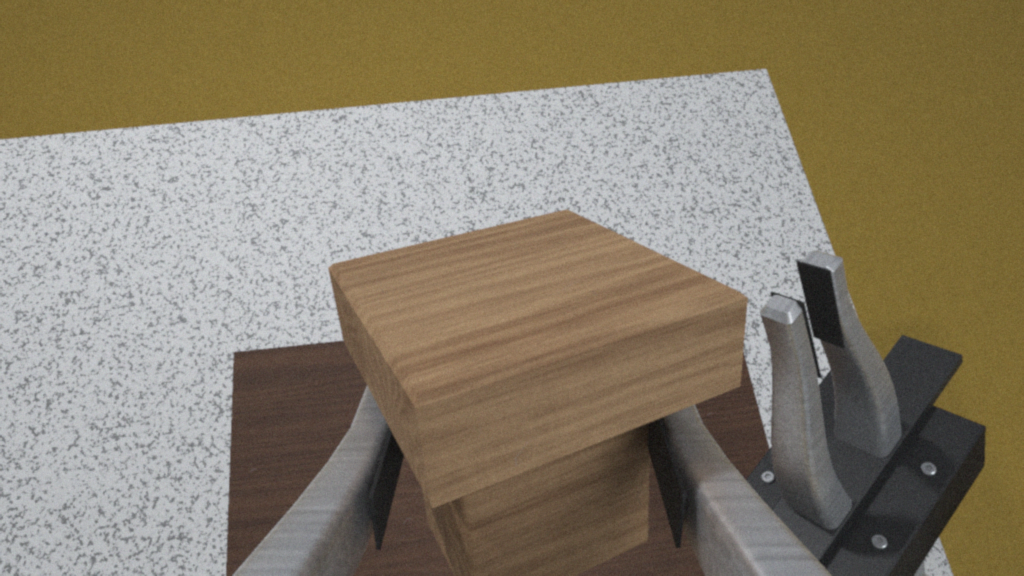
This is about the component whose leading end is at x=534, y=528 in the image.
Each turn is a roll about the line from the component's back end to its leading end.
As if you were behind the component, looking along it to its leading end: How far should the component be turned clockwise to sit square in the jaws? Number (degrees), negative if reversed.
27

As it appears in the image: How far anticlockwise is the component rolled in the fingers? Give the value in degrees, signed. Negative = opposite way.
27

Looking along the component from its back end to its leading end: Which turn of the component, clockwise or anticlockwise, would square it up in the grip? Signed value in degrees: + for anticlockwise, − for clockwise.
-27

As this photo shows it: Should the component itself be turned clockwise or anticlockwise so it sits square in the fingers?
clockwise
